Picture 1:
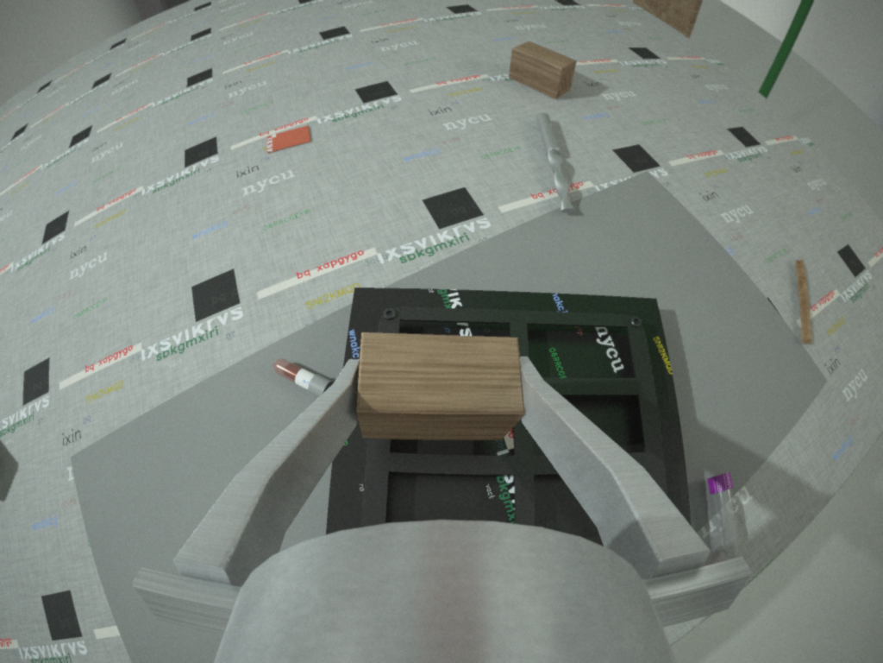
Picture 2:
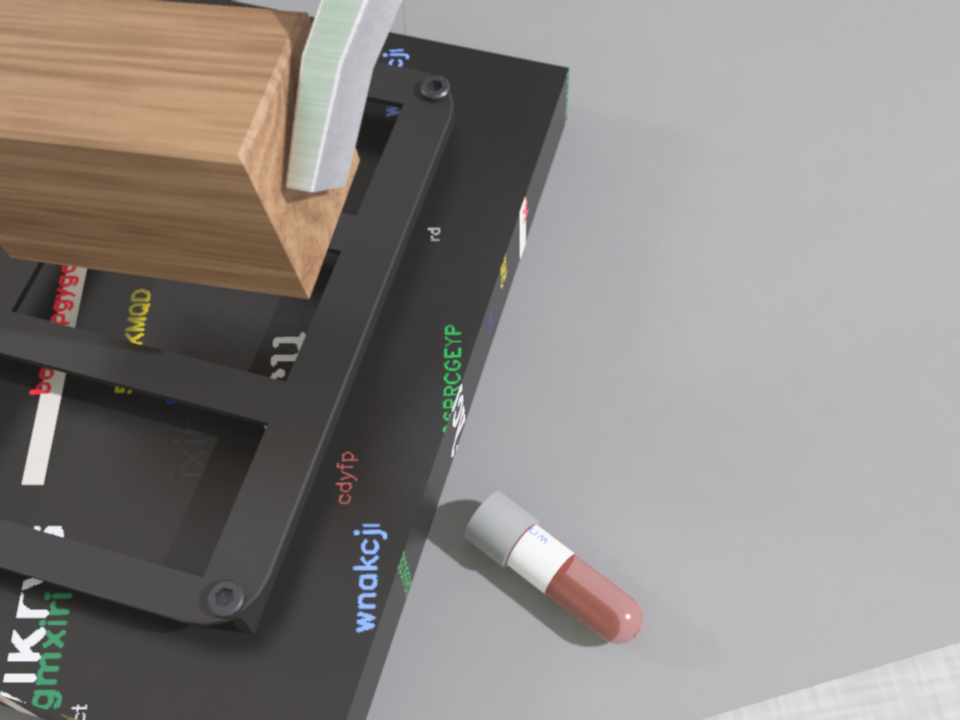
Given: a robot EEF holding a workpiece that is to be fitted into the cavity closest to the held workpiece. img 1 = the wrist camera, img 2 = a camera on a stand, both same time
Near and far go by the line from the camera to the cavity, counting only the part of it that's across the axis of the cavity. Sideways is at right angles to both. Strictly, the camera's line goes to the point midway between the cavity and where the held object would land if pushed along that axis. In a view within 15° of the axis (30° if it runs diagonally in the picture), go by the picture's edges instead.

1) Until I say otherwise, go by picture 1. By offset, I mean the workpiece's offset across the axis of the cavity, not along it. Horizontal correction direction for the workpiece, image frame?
right
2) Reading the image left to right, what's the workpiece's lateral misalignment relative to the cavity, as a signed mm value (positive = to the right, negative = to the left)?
-9.4 mm
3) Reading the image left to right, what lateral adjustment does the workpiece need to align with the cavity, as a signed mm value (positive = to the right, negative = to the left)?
+9.4 mm
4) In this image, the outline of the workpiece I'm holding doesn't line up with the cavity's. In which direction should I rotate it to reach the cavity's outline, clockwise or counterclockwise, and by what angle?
Clockwise, 3°.
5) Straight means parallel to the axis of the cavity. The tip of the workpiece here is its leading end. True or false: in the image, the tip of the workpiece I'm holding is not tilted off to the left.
False
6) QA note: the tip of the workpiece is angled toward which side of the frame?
Left
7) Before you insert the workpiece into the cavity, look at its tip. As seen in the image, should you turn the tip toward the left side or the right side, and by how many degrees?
The right side, 6 degrees
